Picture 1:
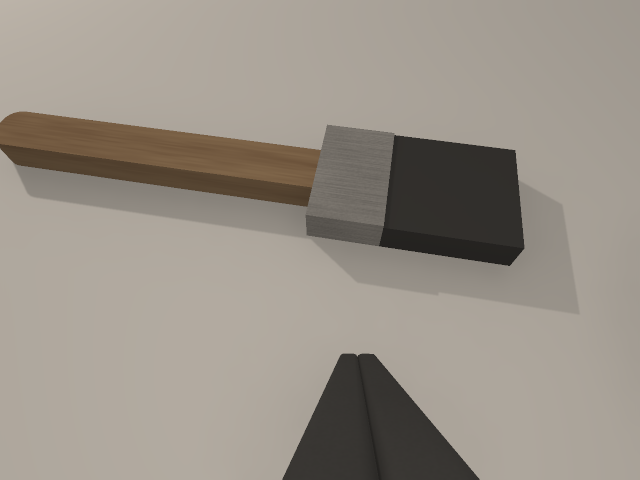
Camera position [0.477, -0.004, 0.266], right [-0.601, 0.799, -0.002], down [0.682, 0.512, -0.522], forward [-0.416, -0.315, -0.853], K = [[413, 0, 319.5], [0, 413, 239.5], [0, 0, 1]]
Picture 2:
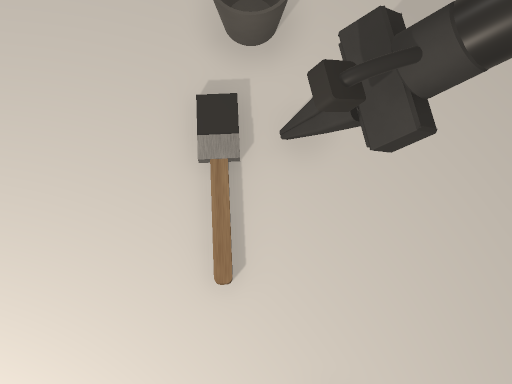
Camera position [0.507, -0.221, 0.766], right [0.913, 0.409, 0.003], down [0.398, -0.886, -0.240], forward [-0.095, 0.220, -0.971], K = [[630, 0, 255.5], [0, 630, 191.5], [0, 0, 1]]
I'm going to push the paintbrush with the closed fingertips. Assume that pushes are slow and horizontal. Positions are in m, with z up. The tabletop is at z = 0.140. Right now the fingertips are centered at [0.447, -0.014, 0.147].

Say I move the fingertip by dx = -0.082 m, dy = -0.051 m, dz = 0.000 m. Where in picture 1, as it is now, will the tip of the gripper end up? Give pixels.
[365, 125]

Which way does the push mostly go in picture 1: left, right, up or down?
up

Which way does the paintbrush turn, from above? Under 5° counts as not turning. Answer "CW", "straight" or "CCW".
CCW
